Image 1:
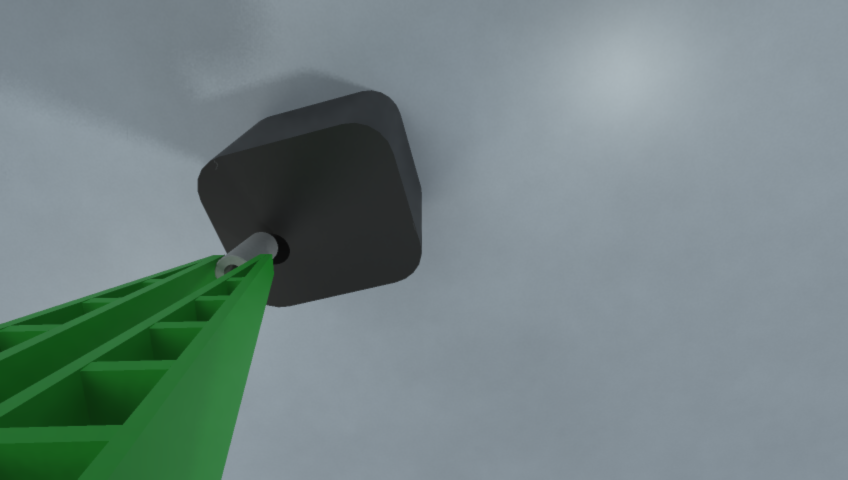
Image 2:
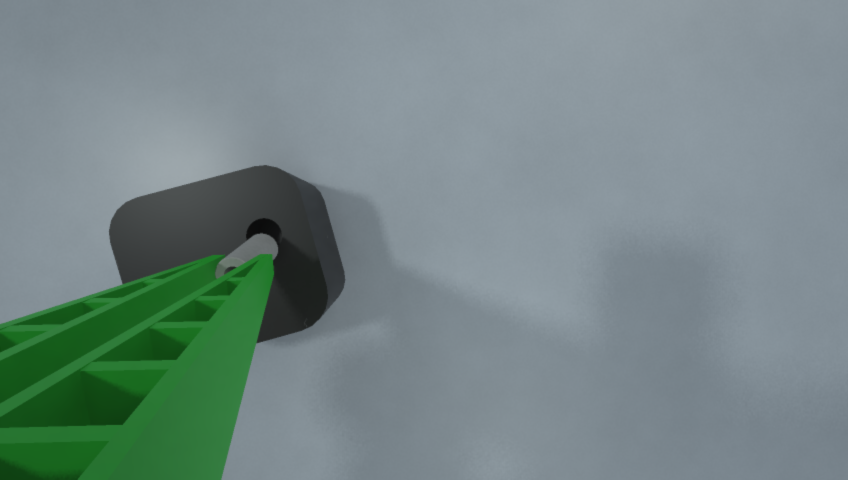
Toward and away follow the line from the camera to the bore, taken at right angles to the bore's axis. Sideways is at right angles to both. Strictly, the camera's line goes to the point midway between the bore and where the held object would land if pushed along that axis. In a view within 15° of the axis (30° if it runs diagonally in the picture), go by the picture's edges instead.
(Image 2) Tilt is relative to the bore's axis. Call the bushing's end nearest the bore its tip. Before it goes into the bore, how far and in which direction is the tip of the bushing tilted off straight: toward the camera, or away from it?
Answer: 3° toward the camera
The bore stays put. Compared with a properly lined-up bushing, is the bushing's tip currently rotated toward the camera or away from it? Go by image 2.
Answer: The tip is rotated 3° toward the camera.
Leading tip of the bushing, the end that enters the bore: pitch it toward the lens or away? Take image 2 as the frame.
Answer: Away
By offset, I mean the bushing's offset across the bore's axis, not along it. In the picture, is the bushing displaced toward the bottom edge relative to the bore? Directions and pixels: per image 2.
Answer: Yes
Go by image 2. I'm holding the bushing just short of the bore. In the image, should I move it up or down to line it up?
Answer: up
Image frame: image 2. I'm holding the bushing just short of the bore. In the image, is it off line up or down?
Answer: down
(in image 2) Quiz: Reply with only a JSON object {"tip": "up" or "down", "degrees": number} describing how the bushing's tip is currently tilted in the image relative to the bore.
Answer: {"tip": "up", "degrees": 12}
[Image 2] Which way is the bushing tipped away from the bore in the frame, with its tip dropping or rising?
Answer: rising
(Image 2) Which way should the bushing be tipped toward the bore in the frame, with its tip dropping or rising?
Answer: dropping
